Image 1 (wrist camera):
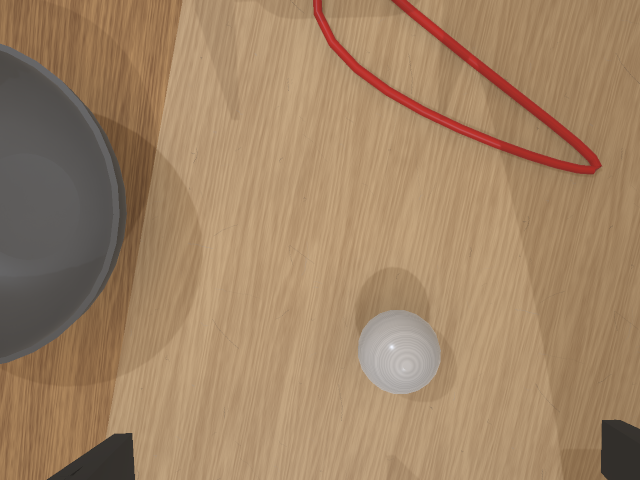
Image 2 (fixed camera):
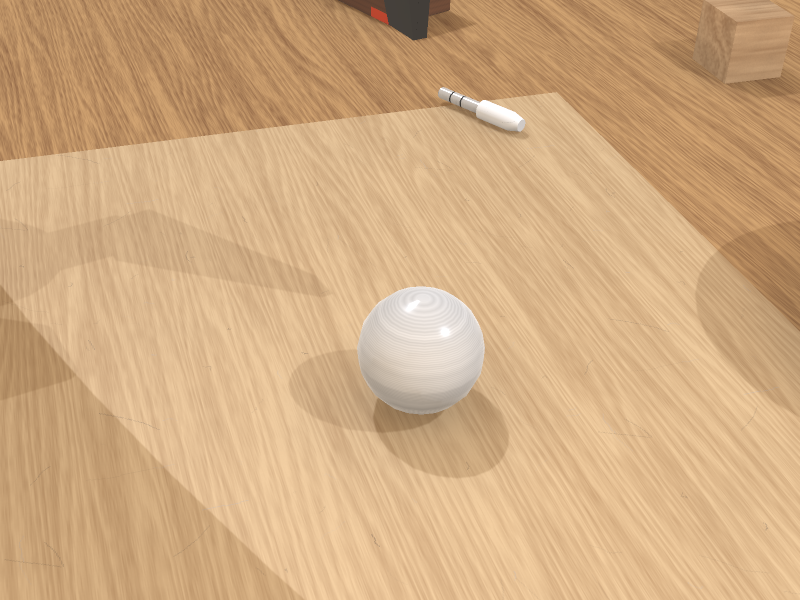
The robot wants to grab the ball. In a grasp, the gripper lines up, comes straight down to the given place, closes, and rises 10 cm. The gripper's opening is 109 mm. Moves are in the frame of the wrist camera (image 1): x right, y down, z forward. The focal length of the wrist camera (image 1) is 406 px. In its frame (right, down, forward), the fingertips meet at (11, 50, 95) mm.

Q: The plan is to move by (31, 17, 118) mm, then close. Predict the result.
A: It slips out of the fingers as they lift.

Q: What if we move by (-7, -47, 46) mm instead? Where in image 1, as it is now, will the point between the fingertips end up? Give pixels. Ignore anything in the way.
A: (332, 248)
